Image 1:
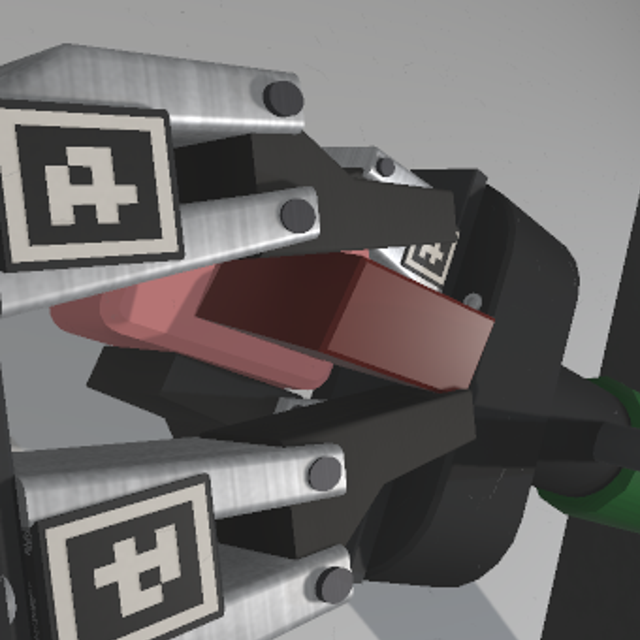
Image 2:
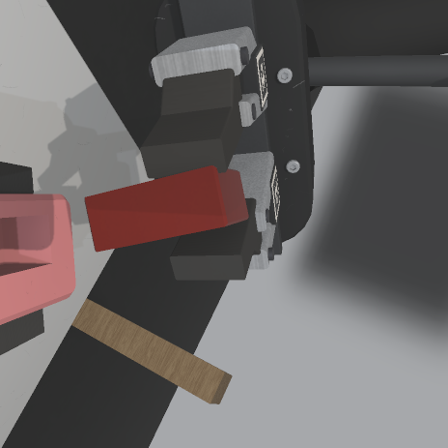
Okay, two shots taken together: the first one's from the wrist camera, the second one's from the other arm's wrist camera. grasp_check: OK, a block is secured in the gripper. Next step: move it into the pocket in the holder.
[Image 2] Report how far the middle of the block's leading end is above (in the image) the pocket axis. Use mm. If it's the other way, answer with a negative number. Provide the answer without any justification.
5
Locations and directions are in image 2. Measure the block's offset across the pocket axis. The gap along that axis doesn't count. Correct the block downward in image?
Yes
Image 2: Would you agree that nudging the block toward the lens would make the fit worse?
No
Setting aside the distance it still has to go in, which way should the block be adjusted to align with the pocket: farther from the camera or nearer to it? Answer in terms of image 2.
Nearer
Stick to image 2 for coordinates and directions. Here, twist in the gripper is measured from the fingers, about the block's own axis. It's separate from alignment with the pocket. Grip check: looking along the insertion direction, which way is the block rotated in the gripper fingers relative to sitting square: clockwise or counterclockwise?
Clockwise
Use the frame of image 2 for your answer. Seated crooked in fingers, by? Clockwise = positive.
+28°
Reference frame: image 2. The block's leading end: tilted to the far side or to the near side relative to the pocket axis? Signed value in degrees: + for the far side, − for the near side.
1
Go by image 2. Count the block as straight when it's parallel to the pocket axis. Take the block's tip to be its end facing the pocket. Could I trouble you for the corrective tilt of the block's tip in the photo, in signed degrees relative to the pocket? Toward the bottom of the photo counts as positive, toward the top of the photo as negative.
-9°
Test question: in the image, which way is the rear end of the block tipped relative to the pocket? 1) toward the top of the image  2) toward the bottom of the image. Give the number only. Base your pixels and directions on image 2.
1
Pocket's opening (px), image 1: [276, 304]
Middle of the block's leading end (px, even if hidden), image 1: [288, 303]
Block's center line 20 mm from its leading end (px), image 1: [355, 319]
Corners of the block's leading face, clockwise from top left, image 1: [236, 239], [364, 294], [335, 360], [198, 313]
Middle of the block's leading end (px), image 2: [113, 221]
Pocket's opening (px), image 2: [19, 243]
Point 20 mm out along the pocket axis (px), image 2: [80, 242]
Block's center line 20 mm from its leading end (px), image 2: [176, 207]
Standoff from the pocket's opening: 24 mm
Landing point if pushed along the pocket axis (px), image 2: [44, 224]
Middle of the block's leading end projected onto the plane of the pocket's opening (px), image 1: [212, 305]
